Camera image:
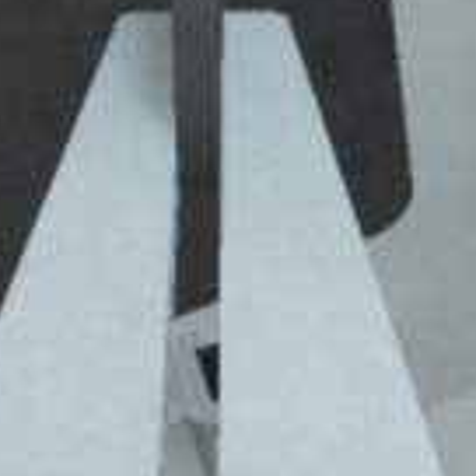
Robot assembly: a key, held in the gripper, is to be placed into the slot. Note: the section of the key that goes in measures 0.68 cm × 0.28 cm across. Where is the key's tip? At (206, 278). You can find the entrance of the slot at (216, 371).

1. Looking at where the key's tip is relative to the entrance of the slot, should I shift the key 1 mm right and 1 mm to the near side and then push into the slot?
Not yet. Turn the key 19 degrees counterclockwise, as seen from its rear end. Then make that move, and push it straight in.
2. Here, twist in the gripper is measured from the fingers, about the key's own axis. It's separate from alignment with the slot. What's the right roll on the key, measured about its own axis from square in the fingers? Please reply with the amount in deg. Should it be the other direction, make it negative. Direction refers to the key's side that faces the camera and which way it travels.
-1
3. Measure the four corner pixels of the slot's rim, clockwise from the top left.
(193, 348), (219, 341), (239, 395), (211, 403)
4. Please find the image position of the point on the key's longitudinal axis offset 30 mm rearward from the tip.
(203, 67)
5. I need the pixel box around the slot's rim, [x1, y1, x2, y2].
[193, 341, 239, 403]
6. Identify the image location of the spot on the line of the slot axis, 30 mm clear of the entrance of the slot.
(212, 178)
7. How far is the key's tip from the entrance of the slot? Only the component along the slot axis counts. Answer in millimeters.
15 mm
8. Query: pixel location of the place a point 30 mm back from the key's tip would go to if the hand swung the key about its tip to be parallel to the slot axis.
(202, 66)
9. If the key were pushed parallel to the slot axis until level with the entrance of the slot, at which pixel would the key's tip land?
(208, 367)
